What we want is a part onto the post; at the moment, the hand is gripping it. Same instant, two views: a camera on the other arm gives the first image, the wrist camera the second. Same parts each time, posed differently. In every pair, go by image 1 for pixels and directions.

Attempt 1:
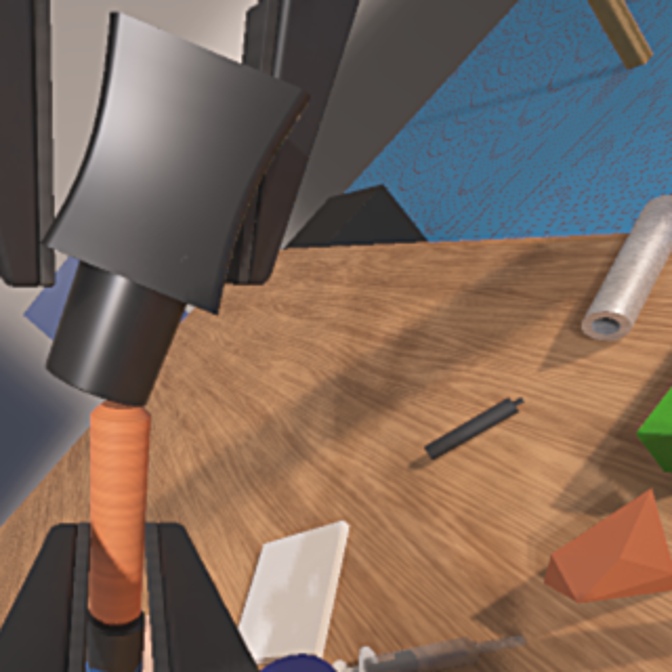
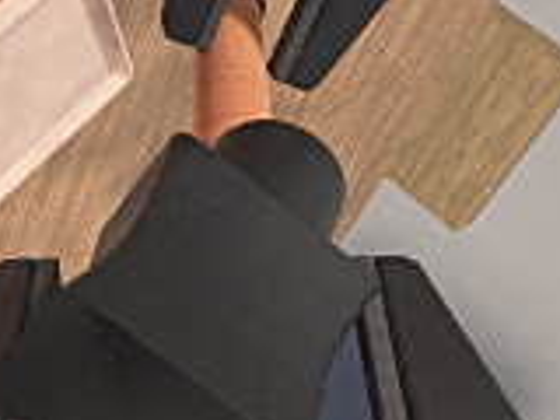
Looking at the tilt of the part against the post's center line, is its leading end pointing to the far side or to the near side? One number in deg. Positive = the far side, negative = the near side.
-3
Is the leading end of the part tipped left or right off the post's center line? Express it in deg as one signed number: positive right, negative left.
-20
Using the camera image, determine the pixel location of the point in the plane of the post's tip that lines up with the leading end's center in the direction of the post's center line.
(95, 407)

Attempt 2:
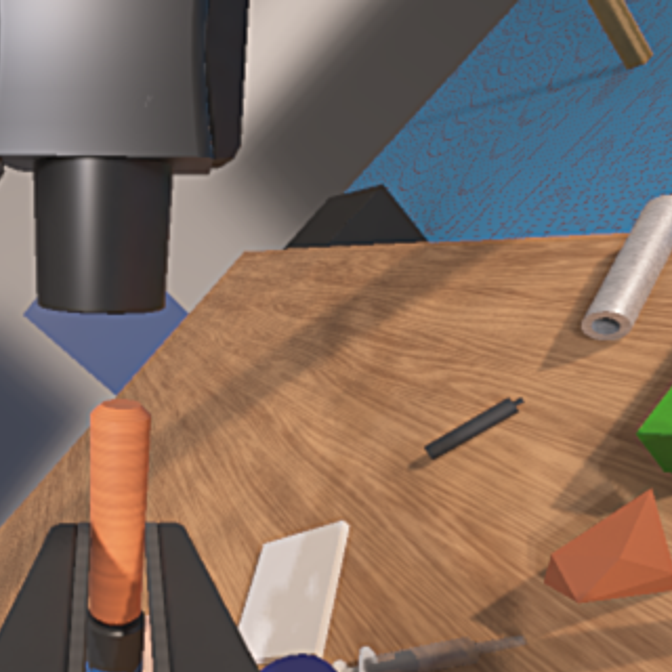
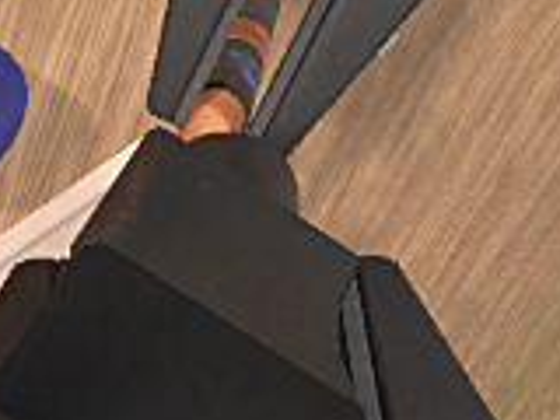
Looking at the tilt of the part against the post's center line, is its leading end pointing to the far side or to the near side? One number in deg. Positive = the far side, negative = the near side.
0
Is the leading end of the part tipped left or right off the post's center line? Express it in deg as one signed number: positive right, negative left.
0
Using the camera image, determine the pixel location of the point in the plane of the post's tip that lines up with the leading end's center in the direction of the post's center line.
(99, 424)

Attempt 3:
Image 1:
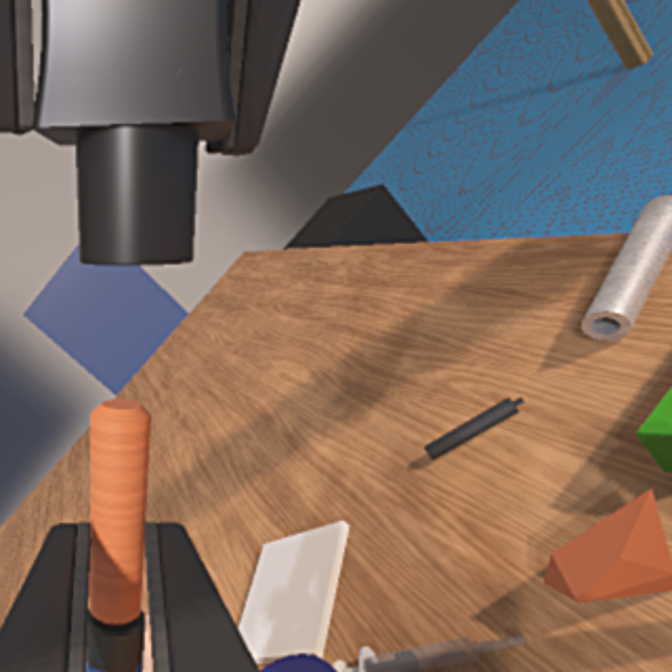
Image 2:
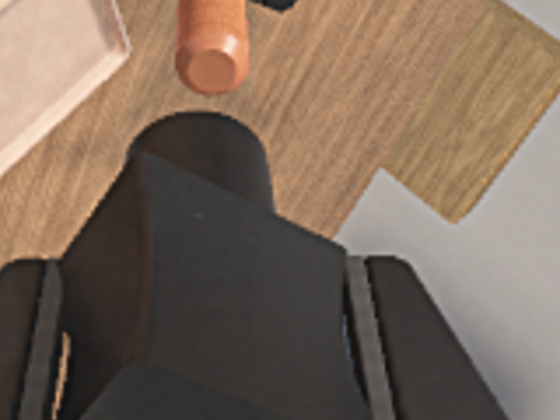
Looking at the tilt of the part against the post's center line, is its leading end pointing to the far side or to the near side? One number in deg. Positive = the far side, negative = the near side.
1
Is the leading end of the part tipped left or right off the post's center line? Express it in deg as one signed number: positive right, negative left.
2
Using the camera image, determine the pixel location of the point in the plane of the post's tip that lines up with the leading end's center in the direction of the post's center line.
(131, 401)

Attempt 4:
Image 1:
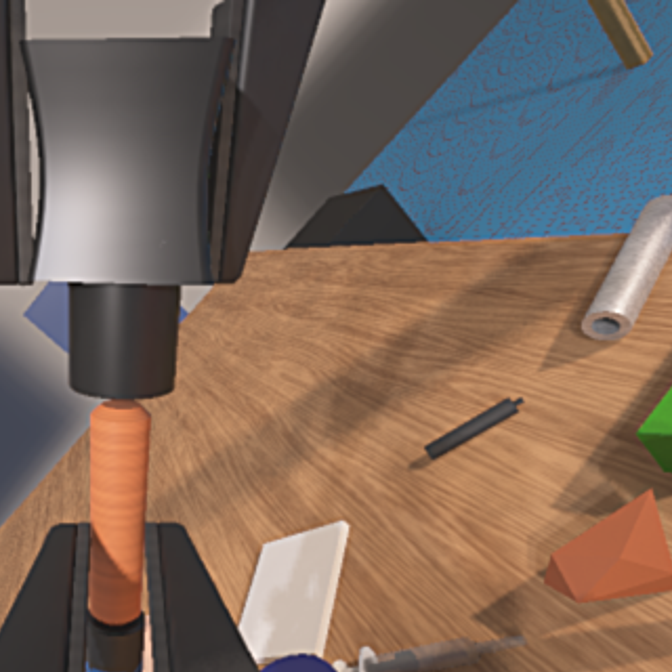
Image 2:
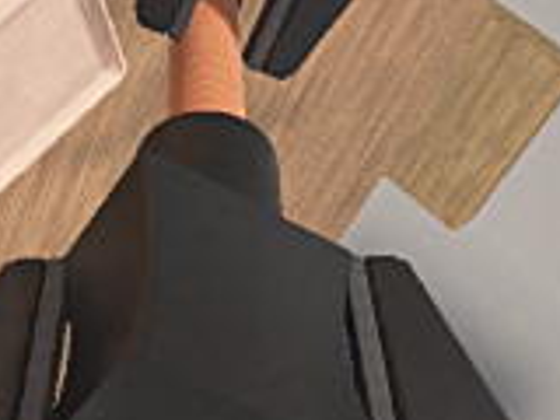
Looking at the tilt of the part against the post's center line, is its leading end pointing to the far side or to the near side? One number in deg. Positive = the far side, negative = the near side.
0
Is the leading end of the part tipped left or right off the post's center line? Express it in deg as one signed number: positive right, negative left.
0
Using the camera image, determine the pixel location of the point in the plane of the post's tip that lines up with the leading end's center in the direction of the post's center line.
(121, 404)

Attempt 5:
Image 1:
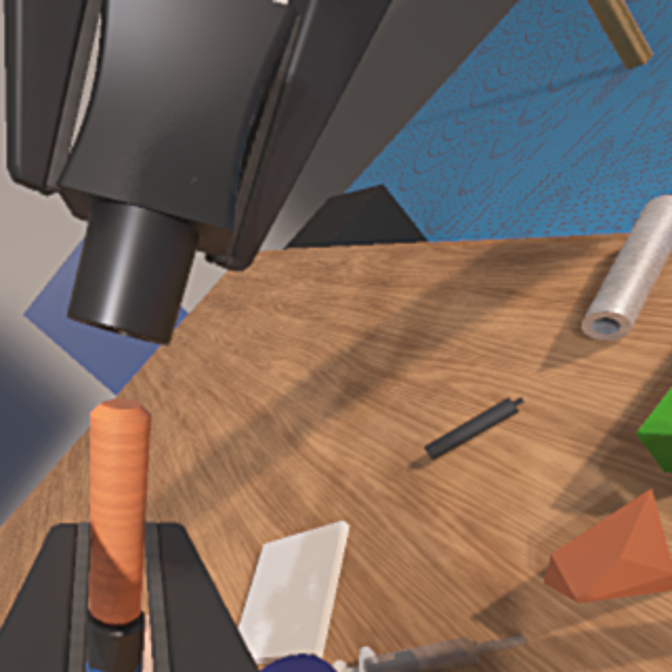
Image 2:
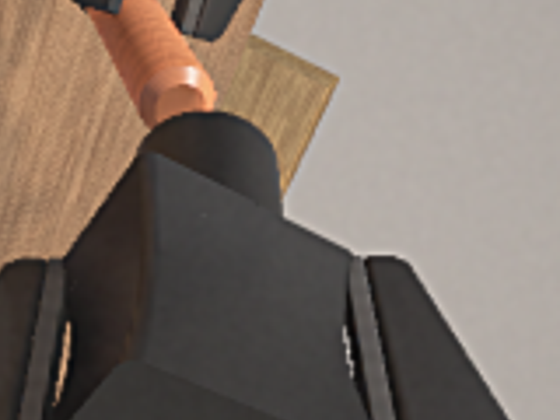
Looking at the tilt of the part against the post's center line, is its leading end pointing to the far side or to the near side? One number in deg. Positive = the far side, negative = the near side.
-10
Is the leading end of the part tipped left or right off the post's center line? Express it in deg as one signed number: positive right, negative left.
-14
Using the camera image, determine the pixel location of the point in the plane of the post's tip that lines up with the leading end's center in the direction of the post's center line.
(116, 400)

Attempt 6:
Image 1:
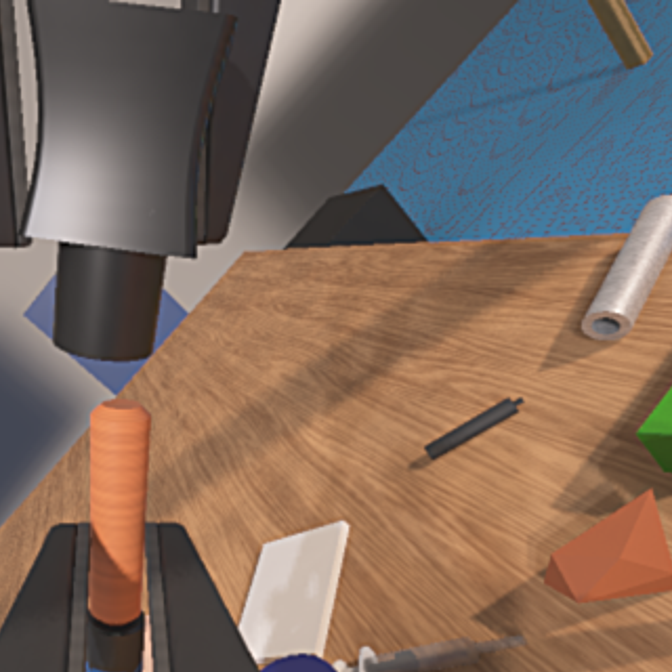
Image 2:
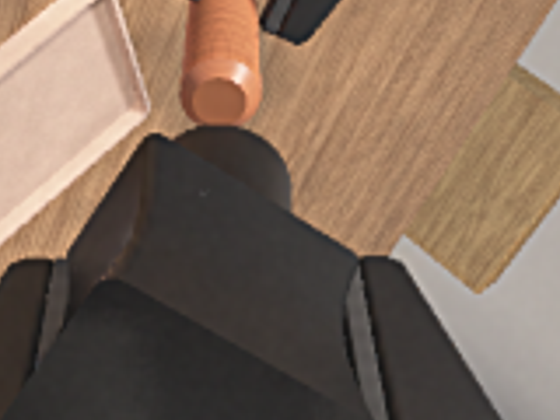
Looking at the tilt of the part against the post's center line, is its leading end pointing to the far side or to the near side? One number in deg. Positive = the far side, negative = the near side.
5
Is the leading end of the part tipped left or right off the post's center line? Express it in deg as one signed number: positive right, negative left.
-5
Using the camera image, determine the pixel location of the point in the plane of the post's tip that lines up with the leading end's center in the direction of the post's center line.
(102, 393)
